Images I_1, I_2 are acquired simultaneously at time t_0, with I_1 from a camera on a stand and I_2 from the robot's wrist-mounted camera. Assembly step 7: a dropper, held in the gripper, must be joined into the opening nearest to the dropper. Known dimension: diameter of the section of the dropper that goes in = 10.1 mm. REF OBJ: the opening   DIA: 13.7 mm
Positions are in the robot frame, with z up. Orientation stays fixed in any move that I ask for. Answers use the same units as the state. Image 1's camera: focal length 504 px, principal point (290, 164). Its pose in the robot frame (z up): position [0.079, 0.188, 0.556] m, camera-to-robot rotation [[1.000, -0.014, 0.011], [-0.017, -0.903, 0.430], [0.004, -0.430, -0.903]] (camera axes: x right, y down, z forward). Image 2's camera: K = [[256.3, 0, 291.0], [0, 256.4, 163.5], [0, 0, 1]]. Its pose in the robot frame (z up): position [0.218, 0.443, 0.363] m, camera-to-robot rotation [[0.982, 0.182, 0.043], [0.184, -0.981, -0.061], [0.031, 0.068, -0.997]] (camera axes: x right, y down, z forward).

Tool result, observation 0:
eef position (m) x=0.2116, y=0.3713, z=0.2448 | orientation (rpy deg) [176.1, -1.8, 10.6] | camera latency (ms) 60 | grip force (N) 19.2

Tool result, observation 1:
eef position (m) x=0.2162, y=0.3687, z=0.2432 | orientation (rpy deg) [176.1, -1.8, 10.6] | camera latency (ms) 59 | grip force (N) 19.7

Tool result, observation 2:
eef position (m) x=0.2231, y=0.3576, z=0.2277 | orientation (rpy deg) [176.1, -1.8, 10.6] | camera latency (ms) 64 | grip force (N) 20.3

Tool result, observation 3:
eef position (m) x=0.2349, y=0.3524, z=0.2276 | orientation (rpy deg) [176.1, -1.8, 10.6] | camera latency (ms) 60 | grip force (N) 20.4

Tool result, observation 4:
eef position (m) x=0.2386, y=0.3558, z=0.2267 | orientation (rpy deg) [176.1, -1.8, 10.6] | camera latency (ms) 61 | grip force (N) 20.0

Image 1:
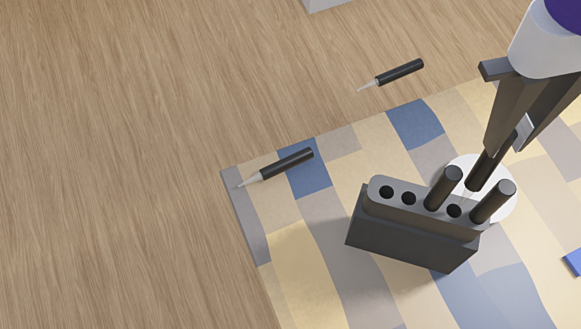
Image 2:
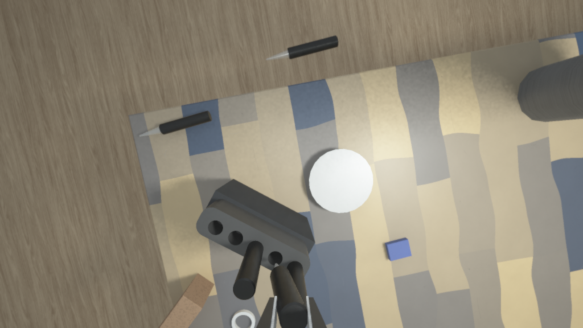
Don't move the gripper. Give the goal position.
x=0.2386, y=0.3558, z=0.2267
